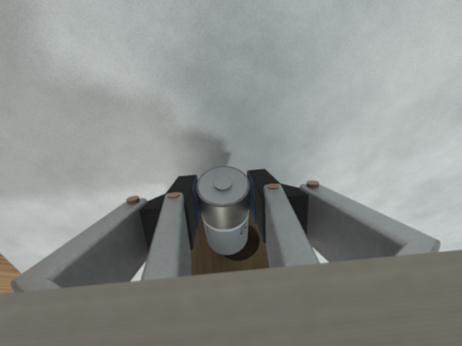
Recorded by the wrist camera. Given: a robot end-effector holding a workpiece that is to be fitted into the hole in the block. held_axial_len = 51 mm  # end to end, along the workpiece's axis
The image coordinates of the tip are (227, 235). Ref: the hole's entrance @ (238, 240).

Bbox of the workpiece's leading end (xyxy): [207, 218, 247, 255]
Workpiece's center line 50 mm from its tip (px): (222, 184)
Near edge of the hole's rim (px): (245, 259)
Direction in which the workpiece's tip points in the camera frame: [0.04, 0.69, 0.72]
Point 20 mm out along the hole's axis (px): (233, 223)
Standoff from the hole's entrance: 4.0 mm
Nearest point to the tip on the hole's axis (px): (237, 237)

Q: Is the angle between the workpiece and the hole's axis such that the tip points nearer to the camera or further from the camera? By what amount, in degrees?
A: Further, 5 degrees

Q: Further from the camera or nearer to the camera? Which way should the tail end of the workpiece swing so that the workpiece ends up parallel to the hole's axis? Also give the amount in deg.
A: Further, 5 degrees

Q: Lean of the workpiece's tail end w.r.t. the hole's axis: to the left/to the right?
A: Right

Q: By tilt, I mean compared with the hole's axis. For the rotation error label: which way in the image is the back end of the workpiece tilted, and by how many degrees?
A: Right, 8°

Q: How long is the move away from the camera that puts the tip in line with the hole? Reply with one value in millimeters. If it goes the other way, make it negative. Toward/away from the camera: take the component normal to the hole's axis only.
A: -4.1
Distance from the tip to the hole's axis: 7.2 mm
